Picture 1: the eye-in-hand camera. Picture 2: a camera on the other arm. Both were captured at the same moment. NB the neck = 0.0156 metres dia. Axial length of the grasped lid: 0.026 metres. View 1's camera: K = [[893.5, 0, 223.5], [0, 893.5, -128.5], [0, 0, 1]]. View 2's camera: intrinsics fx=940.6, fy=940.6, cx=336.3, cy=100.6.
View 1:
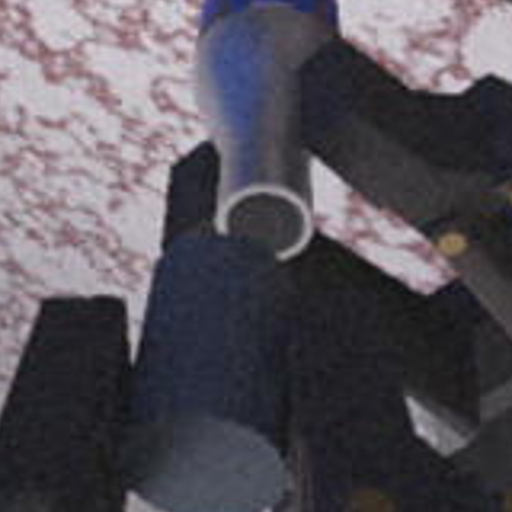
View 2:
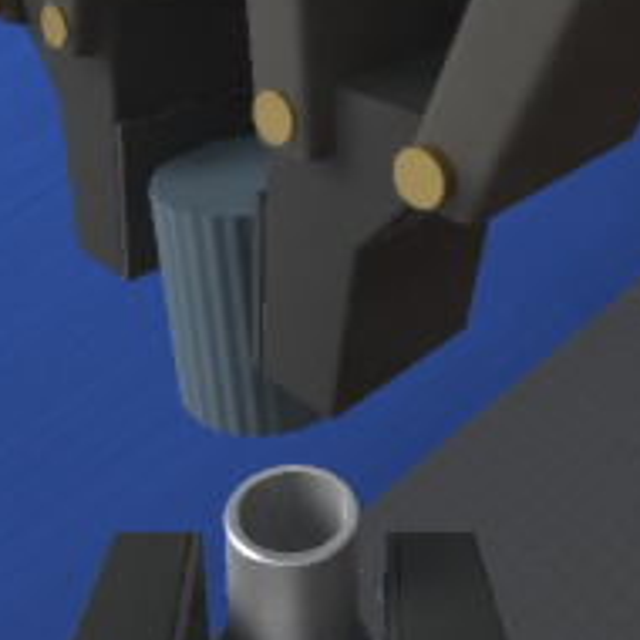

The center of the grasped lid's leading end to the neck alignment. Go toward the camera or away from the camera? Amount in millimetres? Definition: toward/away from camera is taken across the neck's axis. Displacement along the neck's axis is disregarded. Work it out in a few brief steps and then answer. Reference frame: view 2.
View 2: leading end at (268, 377), neck at (291, 510)
View 1: leading end at (222, 283), neck at (265, 224)
Let g be the gap along the axis, d the offset away from view 2's camera, and s the offset to the right in view 2
s ≈ -2.3 mm
In view 2 it looks 14.3 mm out along the axis: 0.73 g + 0.68 d + 0.01 s = 14.3
In view 1 it looks 8.1 mm out along the axis: 0.68 g - 0.48 d - 0.55 s = 8.1
Solving: g = 14.2 mm, d = 5.8 mm
Final answer: 5.8 mm toward

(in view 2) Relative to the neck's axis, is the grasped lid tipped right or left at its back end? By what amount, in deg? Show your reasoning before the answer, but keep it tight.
Leading end at (268, 377)
20 mm back along its center line: (251, 225)
If it were straight, that would be at (264, 223)
The difference has a component of 12.3 px left
At about 9.16 px/mm, that's 12.3 / 9.16 = 1.3 mm
Its back end leans asin(1.3 / 20) = 4° that way, so its leading end points right
Final answer: 4° left

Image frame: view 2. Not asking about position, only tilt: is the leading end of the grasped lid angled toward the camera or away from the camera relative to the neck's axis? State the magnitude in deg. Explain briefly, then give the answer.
If it were straight, the grasped lid would be seen about 54° from end-on
It's seen about 54° from end-on
Its back end leans 54 - 54 = 0°
Final answer: 0°
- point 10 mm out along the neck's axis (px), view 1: (264, 273)
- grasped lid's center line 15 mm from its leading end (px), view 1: (211, 380)
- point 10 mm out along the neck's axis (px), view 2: (290, 439)
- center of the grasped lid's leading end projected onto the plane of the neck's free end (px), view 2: (271, 475)
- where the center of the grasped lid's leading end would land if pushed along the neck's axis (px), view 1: (228, 212)

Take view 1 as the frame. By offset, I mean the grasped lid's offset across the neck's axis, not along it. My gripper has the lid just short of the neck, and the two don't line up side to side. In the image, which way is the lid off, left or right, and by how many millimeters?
Left, 6.0 mm

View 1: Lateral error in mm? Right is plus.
-6.0 mm

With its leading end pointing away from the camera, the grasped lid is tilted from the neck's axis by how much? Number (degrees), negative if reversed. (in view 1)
-4

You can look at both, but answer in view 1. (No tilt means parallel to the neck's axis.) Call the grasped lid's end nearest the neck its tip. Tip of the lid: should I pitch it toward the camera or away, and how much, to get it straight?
Away, 4°

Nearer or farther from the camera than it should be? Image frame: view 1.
nearer
